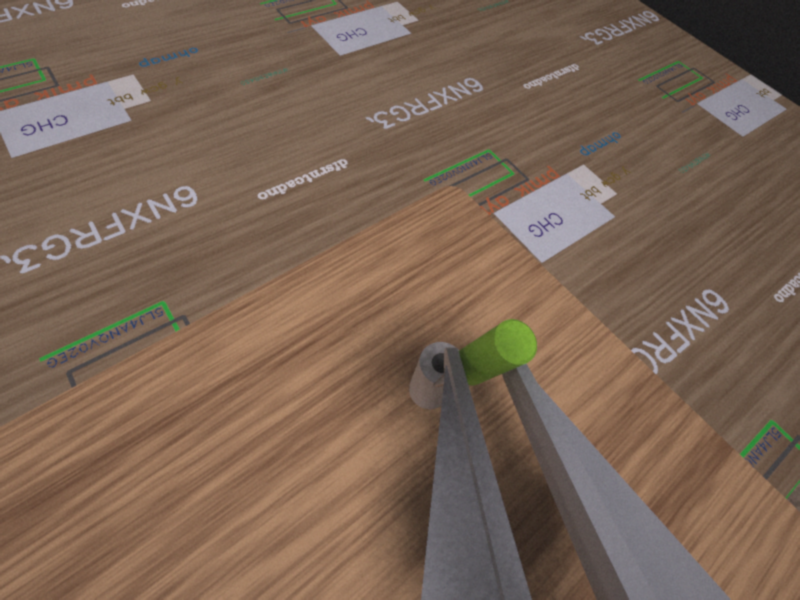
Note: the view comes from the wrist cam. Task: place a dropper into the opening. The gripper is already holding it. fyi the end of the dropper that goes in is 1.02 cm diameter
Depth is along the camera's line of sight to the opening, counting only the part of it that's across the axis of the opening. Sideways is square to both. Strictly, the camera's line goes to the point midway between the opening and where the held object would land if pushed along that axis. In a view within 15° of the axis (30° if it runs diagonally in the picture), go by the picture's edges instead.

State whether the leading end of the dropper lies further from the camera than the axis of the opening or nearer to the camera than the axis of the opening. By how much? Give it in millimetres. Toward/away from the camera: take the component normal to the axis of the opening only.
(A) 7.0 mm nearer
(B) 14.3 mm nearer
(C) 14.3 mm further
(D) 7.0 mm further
B

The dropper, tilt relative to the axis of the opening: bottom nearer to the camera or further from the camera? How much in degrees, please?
further, 3°

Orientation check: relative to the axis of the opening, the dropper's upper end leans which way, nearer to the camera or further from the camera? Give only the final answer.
nearer

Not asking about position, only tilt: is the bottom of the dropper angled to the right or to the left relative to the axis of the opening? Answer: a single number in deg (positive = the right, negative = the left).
-12

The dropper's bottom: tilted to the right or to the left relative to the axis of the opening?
left
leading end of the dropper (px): [435, 385]
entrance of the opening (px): [442, 363]
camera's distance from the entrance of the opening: 21.9 cm
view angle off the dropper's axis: 22°
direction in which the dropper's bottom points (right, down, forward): [-0.26, 0.35, 0.90]
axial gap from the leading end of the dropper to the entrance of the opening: 6.4 mm
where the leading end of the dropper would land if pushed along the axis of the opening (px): [432, 389]
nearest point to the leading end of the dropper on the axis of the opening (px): [444, 358]
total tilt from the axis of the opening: 12°
